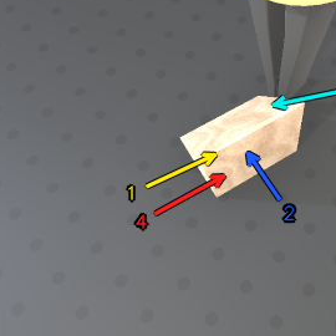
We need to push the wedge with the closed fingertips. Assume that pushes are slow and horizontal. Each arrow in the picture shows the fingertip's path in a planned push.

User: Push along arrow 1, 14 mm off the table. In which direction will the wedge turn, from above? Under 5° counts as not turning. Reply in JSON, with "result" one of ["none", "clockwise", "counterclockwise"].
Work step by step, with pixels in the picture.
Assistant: The push goes from [147, 186] to [214, 154].
In the picture, it goes mostly right.
The center of mass is at [242, 139].
The push's line passes through the center of mass.
Pushing right, through the center of mass, slides it with almost no turn.
Answer: {"result": "none"}
